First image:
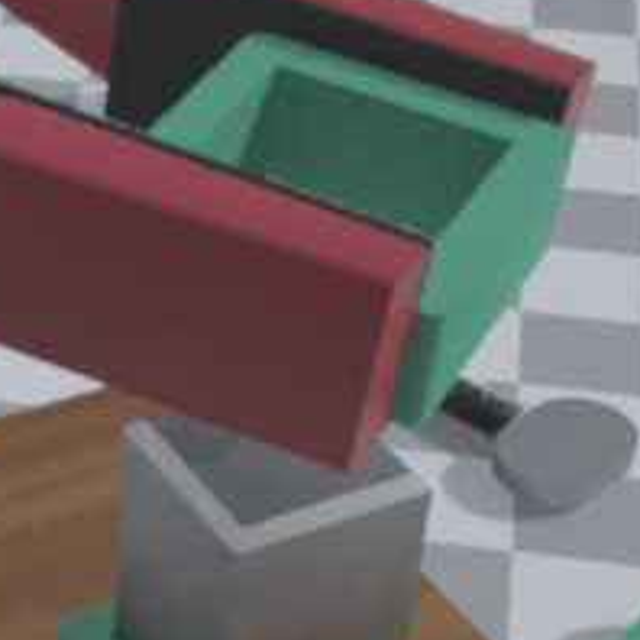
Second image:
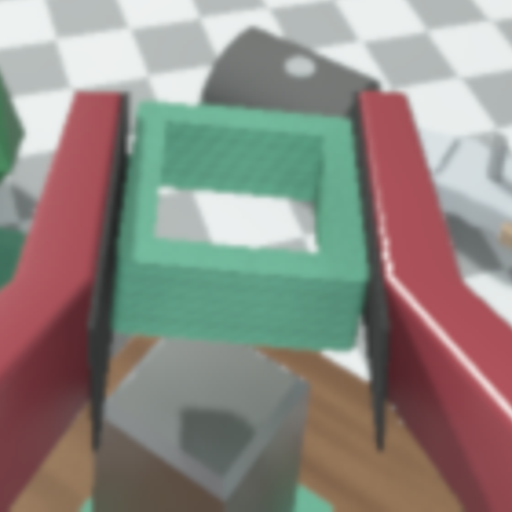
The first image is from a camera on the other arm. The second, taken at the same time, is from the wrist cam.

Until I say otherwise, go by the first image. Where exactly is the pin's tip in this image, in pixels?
(276, 445)
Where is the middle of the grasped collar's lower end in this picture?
(322, 275)
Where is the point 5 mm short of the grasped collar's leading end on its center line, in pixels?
(331, 217)
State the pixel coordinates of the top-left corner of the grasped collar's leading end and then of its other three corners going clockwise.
(241, 140), (553, 245), (417, 435), (79, 307)
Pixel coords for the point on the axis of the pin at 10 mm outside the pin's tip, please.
(287, 340)
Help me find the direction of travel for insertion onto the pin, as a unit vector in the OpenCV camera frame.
[-0.01, 0.75, 0.66]
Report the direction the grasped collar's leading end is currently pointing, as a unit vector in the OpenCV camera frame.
[-0.04, 0.71, 0.71]
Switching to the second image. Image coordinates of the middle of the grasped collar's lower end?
(234, 252)
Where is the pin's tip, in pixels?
(205, 389)
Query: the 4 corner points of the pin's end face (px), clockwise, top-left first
(191, 311), (297, 378), (222, 478), (111, 401)
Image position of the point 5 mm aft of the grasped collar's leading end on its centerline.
(239, 216)
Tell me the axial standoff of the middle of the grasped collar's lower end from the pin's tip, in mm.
18 mm
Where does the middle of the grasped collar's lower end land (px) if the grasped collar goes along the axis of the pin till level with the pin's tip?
(224, 368)
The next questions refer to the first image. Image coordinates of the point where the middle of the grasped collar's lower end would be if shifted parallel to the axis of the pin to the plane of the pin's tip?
(300, 471)
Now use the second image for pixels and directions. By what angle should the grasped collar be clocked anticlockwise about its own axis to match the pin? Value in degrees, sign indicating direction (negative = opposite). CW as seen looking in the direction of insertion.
-33
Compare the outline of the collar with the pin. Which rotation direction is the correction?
Clockwise
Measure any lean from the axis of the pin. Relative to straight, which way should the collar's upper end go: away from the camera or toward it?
Its upper end should go toward the camera.
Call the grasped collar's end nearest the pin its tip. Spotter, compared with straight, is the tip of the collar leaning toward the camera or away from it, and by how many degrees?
Toward the camera, 3°
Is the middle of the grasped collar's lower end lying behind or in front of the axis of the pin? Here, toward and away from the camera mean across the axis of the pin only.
behind
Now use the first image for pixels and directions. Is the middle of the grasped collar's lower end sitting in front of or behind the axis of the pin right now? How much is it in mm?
in front, 3 mm
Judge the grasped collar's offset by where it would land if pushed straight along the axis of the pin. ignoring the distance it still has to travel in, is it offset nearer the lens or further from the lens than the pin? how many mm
nearer the lens, 3 mm
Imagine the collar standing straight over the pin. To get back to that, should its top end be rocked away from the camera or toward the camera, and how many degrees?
Away from the camera, 3 degrees.
